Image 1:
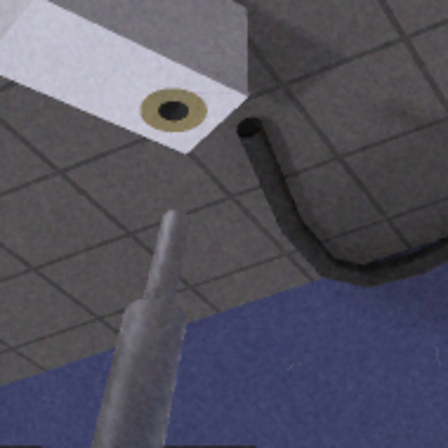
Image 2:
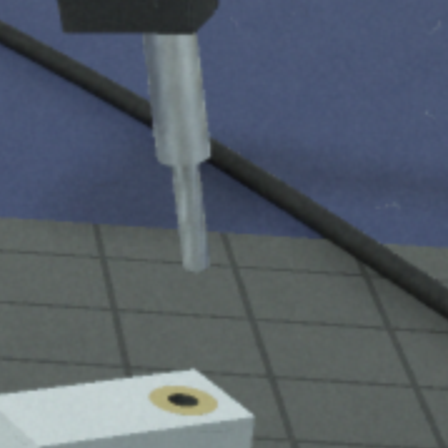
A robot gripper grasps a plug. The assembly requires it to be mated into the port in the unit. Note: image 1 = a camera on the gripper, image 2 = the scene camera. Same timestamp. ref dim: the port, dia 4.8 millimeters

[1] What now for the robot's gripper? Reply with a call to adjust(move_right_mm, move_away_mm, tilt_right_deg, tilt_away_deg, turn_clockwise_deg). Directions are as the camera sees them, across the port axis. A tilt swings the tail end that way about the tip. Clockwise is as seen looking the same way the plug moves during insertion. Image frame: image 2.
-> adjust(0.0, -1.5, 12, 2, 0)
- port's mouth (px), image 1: (173, 110)
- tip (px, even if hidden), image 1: (177, 217)
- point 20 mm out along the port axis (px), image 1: (167, 216)
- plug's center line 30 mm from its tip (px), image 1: (137, 401)
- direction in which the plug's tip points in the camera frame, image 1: [0.00, -0.52, 0.85]
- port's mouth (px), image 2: (183, 400)
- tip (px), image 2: (197, 269)
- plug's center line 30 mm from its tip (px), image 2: (174, 79)
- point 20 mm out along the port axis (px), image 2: (196, 276)
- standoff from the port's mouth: 20.5 mm
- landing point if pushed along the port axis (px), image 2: (183, 396)
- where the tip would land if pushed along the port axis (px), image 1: (182, 108)
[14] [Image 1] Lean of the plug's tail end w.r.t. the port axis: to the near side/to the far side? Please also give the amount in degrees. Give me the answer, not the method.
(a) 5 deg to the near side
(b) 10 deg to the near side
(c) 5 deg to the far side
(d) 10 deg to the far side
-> b
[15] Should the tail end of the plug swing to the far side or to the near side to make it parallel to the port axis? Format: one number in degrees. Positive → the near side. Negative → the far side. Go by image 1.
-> -10
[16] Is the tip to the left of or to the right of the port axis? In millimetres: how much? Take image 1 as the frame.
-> right, 1.3 mm
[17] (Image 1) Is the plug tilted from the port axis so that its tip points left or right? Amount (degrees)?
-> right, 7 deg
